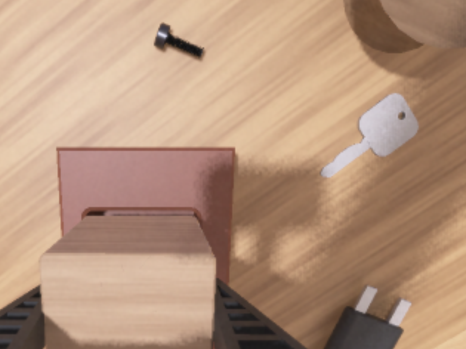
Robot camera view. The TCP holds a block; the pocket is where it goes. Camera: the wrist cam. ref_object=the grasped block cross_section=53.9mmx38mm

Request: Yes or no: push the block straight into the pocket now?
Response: Yes. It's lined up and straight, so guide it straight in.
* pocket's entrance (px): (141, 251)
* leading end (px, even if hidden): (140, 255)
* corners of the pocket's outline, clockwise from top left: (84, 211), (198, 211), (195, 289), (88, 289)
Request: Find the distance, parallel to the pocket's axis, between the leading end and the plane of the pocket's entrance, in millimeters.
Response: Unclear from nearly end-on: roughly 3 to 29 mm. A look from the side would help.
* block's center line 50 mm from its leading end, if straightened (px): (134, 281)
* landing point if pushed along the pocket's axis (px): (141, 251)
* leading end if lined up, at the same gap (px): (140, 255)
